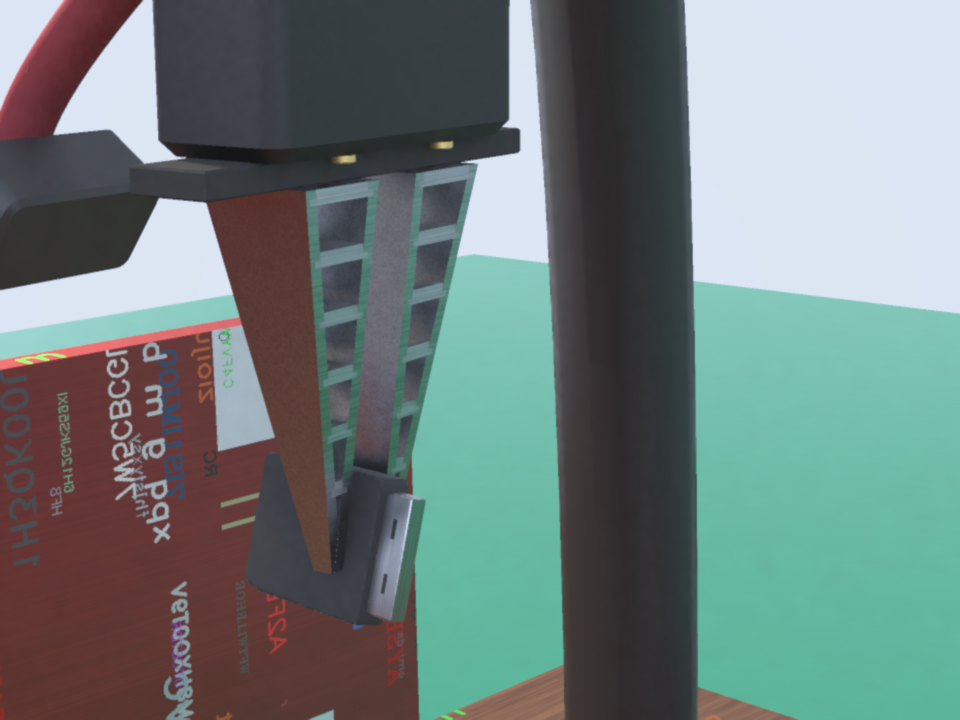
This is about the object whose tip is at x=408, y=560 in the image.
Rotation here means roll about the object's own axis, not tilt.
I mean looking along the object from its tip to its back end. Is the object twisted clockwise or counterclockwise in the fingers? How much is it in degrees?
15° clockwise
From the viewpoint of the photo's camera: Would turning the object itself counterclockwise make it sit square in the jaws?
Yes
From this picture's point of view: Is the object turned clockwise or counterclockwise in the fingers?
Clockwise
